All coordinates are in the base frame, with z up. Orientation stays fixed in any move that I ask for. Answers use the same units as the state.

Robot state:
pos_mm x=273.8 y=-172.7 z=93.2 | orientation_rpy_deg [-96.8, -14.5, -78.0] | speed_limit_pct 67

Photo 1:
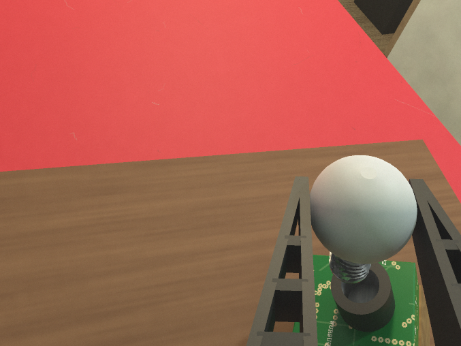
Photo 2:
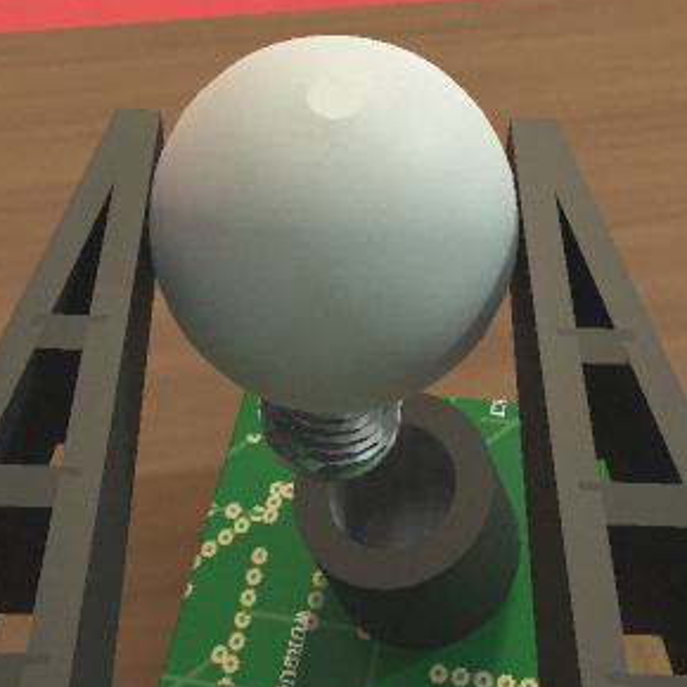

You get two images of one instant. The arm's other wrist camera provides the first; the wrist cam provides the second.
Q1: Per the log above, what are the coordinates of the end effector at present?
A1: x=273.8 y=-172.7 z=93.2

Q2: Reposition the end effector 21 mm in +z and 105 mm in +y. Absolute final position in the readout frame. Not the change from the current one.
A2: x=273.8 y=-67.7 z=114.2
